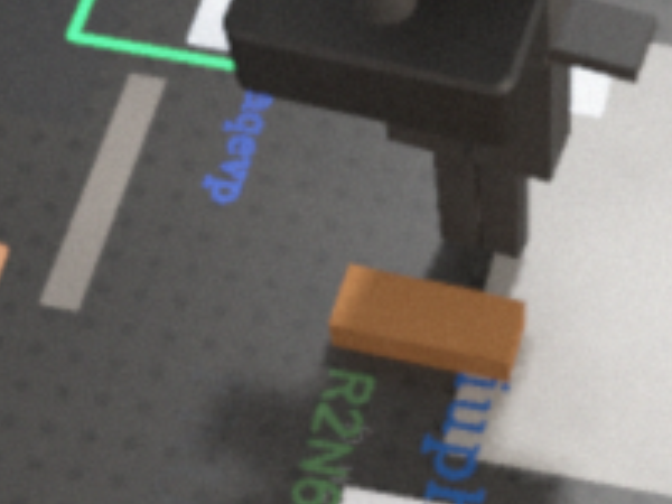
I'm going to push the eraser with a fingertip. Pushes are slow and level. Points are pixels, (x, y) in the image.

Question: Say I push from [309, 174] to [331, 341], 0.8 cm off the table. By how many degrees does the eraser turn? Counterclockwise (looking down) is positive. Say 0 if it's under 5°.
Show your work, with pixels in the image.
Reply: In the image, it goes mostly down.
The center of mass is at [428, 323].
The push's line passes left of the center of mass.
Pushing down, left of the center of mass, turns it counterclockwise.
Answer: 46
